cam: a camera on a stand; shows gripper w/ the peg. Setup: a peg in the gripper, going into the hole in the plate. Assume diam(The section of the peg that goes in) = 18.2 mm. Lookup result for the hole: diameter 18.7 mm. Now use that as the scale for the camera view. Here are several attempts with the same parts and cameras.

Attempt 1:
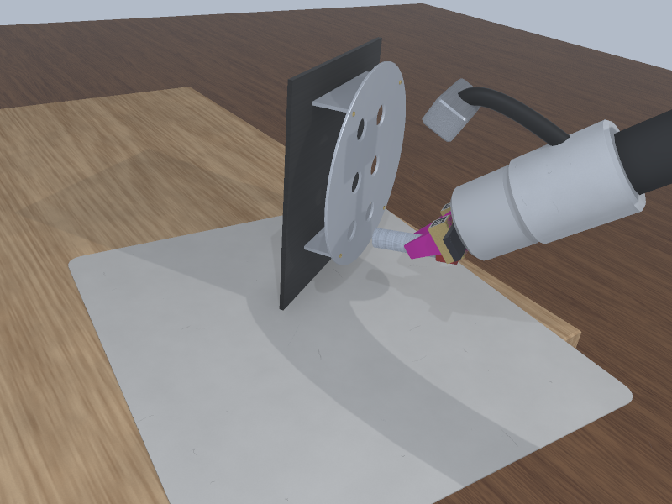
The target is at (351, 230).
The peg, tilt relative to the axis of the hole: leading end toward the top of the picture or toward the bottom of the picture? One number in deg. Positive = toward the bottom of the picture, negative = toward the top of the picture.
5.9

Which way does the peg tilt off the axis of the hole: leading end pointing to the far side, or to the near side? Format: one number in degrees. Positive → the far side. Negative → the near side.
8.6

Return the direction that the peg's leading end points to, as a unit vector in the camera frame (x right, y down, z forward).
[-0.88, -0.16, 0.46]

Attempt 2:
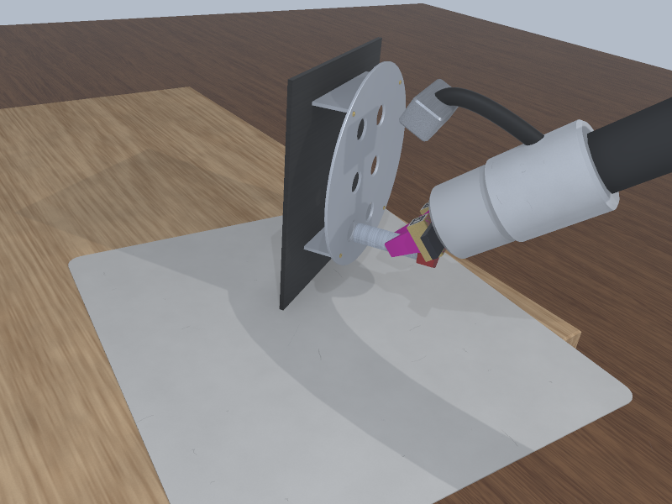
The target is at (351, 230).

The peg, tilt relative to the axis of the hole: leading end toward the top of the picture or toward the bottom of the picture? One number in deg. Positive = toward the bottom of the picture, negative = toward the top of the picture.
0.0

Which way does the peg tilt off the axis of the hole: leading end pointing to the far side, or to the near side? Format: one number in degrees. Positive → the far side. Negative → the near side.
0.0

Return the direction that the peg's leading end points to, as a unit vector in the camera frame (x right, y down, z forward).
[-0.91, -0.27, 0.32]

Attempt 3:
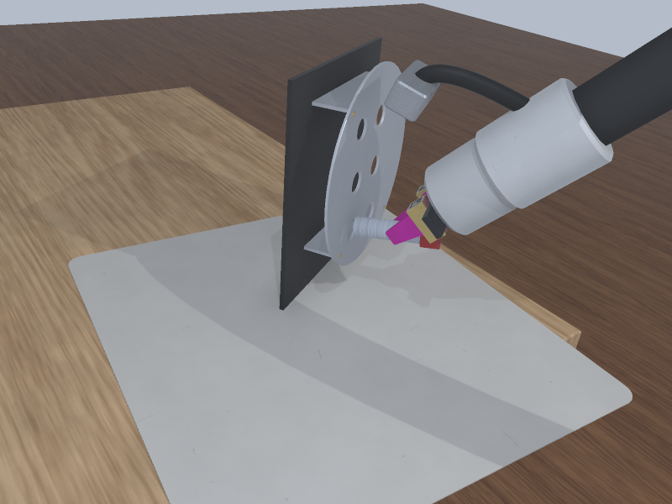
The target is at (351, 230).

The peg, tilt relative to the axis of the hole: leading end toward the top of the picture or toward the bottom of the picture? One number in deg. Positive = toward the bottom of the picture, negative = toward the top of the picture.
8.4

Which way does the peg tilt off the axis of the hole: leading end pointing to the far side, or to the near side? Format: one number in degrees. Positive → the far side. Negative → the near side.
-1.0

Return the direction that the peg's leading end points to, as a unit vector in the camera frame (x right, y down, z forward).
[-0.94, -0.13, 0.30]

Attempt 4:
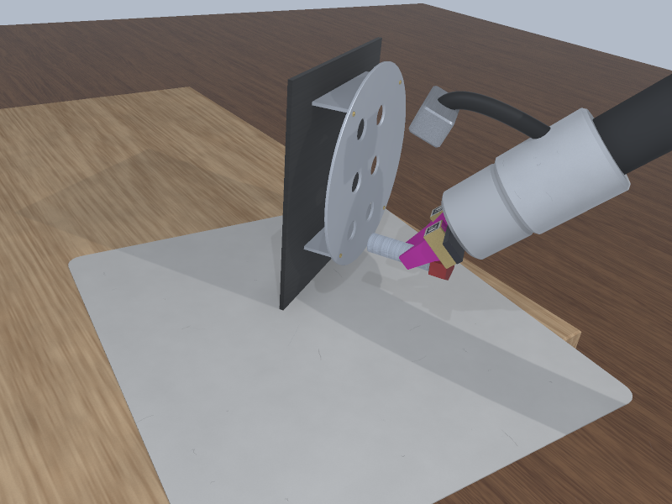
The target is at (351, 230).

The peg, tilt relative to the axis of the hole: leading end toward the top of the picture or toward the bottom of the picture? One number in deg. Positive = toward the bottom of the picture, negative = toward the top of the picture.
-1.5

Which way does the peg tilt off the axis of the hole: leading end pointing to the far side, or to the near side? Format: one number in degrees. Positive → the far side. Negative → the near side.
5.3

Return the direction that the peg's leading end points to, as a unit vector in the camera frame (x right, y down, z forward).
[-0.87, -0.29, 0.40]

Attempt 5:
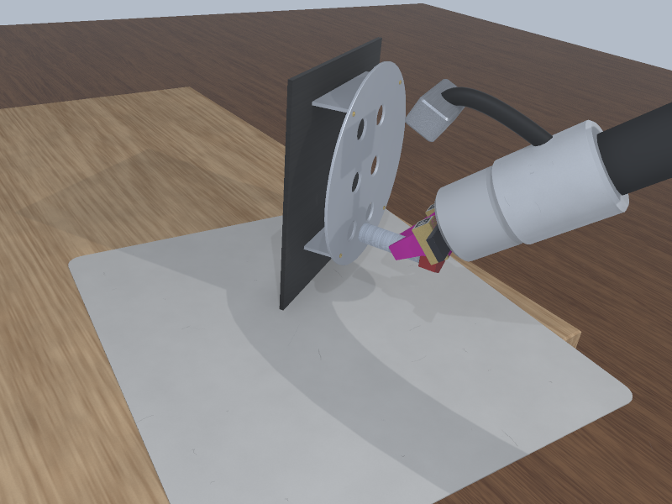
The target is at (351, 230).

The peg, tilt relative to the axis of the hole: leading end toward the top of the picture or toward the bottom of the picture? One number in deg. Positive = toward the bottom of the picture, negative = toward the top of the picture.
-3.6

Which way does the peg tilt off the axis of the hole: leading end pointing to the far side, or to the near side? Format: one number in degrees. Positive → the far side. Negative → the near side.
6.6

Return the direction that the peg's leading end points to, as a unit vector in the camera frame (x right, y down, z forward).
[-0.85, -0.32, 0.42]

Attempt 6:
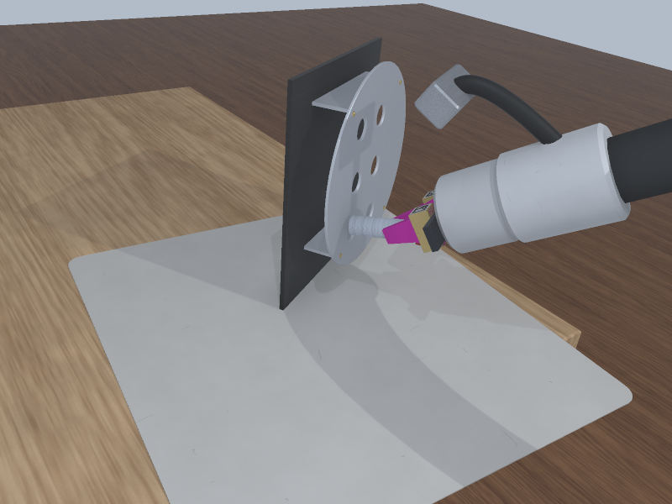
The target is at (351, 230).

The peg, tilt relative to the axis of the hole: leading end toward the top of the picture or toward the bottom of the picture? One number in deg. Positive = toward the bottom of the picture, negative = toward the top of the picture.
9.4

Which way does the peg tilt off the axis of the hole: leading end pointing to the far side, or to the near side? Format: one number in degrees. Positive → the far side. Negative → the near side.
4.7

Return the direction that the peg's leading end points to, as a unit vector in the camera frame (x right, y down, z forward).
[-0.91, -0.10, 0.40]

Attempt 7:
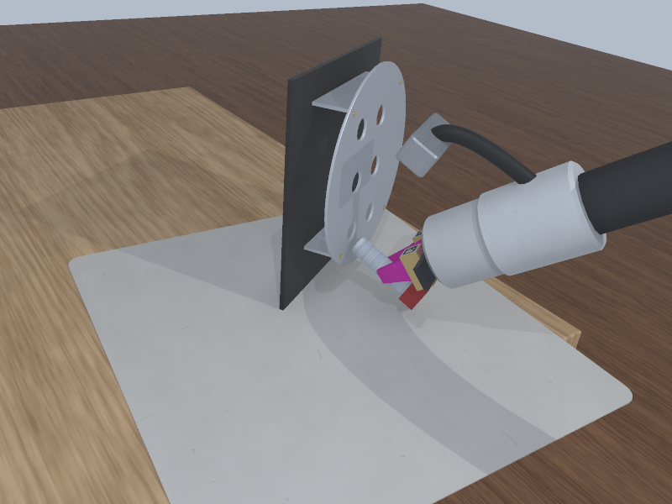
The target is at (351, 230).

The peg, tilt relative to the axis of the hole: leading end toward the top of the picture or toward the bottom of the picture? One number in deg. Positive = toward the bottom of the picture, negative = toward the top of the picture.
-25.4

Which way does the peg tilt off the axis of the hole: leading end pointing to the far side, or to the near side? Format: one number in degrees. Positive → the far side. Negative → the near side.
-8.2

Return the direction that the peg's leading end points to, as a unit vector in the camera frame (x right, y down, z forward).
[-0.74, -0.66, 0.15]

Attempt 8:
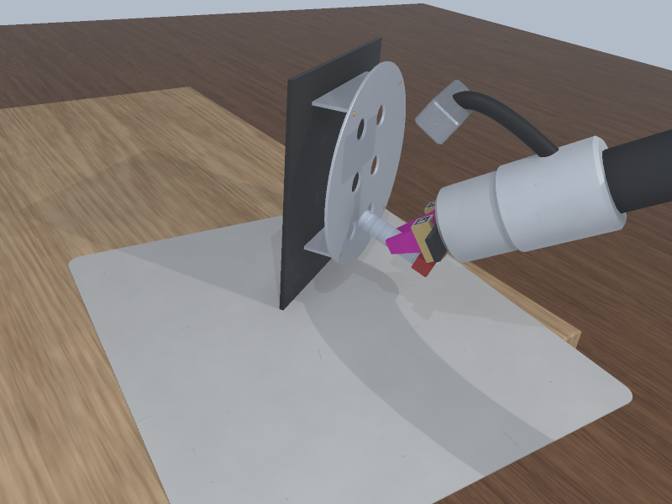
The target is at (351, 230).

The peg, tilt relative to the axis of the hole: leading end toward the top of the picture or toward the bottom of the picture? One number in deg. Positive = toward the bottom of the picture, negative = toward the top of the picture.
-18.5

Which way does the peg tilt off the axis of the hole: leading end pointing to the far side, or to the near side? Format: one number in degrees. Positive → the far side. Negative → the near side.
-7.8

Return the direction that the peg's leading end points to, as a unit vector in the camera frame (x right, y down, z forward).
[-0.81, -0.56, 0.16]
